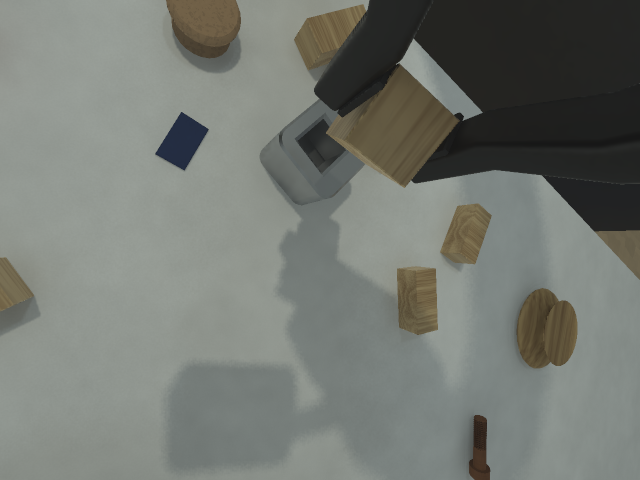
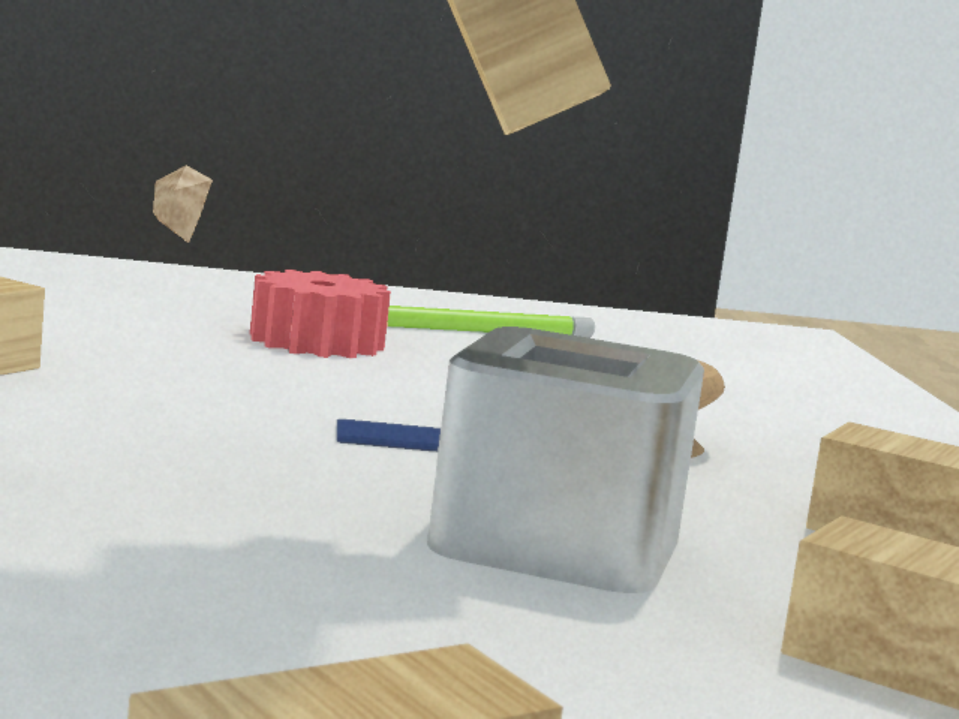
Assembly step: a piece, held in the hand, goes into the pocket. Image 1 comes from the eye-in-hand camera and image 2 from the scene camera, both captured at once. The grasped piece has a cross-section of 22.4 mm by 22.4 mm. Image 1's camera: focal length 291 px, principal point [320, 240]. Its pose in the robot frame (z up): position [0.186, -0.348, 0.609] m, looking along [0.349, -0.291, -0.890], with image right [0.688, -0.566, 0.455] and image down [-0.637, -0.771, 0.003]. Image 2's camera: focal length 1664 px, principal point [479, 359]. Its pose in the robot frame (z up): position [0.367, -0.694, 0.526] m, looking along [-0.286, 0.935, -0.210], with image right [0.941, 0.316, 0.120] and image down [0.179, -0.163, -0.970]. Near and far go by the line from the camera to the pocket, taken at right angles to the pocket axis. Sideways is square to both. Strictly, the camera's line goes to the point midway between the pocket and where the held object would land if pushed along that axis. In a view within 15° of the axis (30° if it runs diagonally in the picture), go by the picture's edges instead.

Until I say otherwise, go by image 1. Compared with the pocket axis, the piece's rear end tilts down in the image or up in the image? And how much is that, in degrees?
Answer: down, 7 deg
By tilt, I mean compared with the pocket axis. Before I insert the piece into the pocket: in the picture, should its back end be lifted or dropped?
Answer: Lifted
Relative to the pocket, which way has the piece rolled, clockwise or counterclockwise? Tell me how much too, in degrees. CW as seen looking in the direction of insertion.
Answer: counterclockwise, 17 deg
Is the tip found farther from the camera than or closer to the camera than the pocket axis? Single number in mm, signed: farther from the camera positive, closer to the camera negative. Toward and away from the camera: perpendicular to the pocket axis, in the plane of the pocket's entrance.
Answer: -11.2
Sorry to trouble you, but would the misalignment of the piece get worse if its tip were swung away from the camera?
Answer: Yes
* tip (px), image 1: [361, 126]
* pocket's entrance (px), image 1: [324, 144]
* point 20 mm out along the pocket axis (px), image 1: [341, 134]
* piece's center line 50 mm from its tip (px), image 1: [399, 130]
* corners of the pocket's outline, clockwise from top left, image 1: [298, 139], [325, 117], [347, 149], [323, 172]
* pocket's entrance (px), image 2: [578, 354]
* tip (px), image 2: [556, 112]
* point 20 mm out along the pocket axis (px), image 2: [590, 262]
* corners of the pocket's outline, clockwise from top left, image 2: [512, 355], [536, 336], [640, 354], [622, 374]
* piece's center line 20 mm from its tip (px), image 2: [518, 22]
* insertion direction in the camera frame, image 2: [-0.12, 0.97, 0.21]
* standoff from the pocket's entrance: 50.0 mm
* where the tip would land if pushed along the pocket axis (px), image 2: [526, 346]
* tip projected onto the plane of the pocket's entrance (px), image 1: [312, 156]
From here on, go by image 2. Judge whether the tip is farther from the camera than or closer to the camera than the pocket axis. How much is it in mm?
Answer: farther, 2.0 mm
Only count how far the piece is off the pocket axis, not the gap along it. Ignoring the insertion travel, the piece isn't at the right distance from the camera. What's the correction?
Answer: Bring it closer to the camera.
